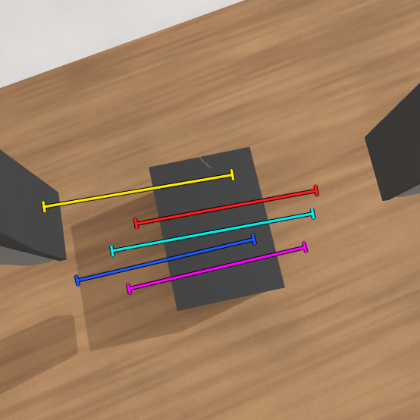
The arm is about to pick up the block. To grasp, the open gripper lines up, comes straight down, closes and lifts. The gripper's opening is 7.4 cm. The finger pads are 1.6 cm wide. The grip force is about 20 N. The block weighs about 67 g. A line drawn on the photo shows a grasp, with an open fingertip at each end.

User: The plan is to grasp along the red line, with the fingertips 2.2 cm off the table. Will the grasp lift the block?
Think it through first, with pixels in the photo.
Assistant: Open fingertips: (136, 223) and (316, 190)
Way in: clear.
The fingers overlap it by 1.3 cm from their tips.
Width at the pads: 3.9 cm
Once gripped, the pads press on it head-on.
Weight: about 67 g
Center of mass: (213, 232), 0.9 cm horizontally from the middle of where it's gripped
The pads can hold that.
Answer: Yes.
